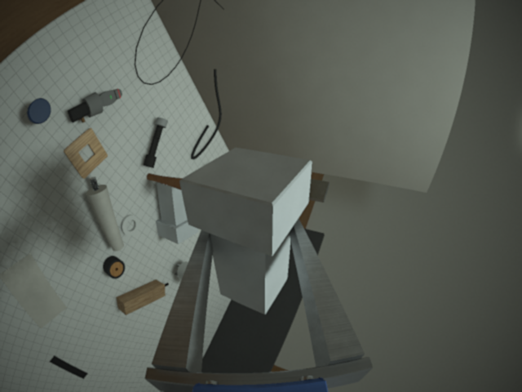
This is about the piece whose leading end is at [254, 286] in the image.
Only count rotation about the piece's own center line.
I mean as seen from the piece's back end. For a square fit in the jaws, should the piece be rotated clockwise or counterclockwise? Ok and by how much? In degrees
Counterclockwise, 31 degrees

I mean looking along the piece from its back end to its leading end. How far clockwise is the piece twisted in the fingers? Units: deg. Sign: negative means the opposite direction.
31

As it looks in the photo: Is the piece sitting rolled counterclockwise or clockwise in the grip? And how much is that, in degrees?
Clockwise, 31 degrees
